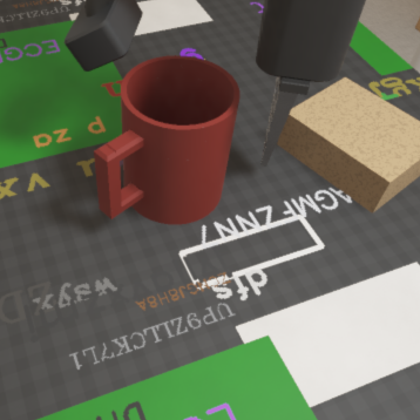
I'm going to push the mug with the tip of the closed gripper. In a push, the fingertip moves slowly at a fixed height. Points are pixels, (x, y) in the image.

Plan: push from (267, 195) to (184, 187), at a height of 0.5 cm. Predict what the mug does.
It slides along with almost no turn.

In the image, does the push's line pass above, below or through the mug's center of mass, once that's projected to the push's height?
Through it
